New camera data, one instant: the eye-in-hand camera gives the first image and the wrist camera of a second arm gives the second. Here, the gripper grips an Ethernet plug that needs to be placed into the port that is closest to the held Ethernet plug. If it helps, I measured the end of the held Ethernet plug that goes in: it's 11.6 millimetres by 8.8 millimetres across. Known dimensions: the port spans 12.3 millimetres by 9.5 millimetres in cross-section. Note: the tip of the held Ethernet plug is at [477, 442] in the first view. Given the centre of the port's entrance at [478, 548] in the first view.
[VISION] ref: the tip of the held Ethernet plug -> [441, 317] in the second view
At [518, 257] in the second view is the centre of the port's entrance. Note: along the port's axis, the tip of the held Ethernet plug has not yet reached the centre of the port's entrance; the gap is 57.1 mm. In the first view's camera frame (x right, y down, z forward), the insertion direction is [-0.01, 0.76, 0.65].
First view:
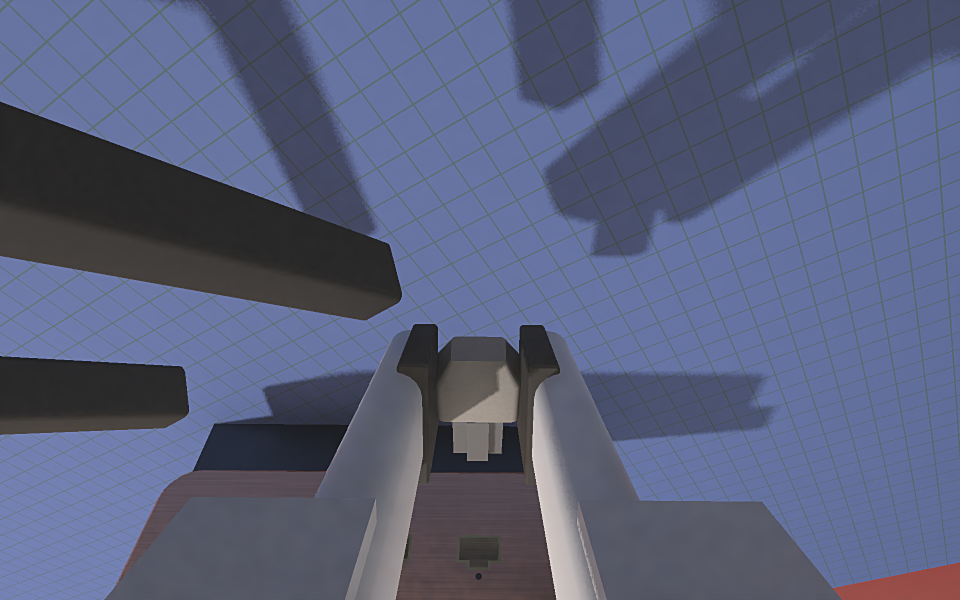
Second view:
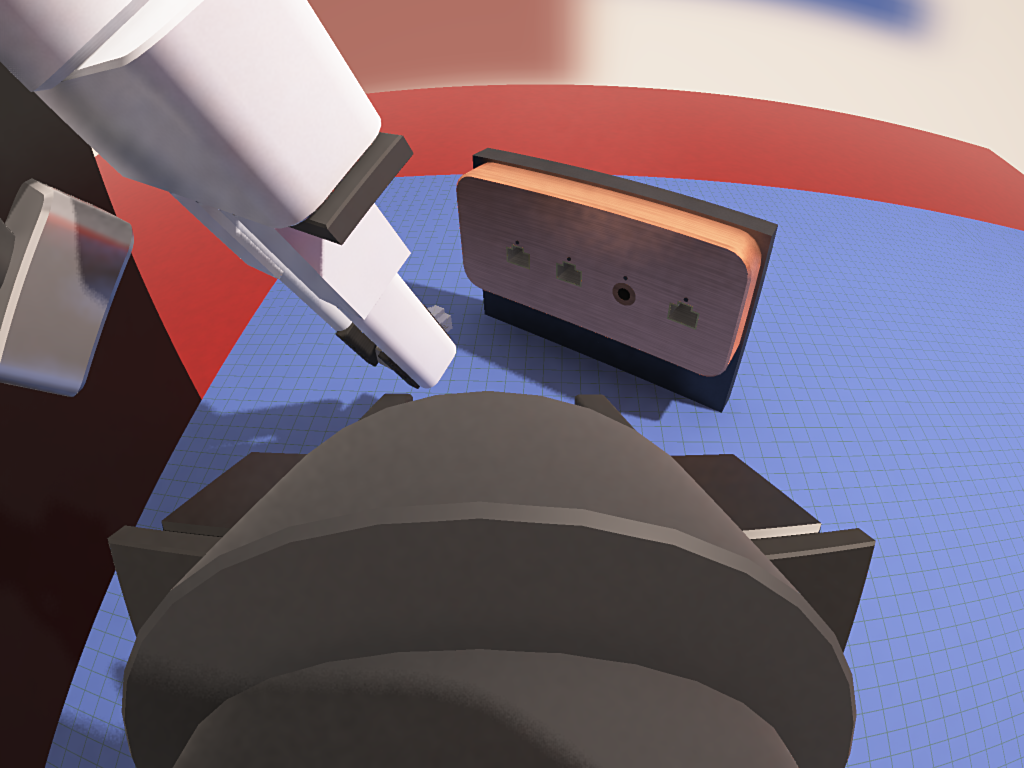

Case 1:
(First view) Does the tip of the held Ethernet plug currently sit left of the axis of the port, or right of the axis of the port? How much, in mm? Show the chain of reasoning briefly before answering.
Tip at [477, 442], port at [478, 548]
Gap along the axis ≈ 57.1 mm
Pushed straight in, it lands at [476, 551]
Its miss has a component of 2.2 px left
Scale that way ≈ 3.18 px/mm
Offset = 2.2 / 3.18 = 0.7 mm
Answer: left, 0.7 mm

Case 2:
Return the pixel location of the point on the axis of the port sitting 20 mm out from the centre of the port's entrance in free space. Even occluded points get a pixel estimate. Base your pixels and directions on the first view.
[479, 516]

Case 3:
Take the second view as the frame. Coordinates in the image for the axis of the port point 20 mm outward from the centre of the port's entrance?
[493, 276]

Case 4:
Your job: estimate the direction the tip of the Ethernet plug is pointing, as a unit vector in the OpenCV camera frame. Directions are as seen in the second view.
[0.57, -0.58, 0.58]

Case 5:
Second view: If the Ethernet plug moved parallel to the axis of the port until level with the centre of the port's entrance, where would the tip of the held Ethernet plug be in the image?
[519, 256]
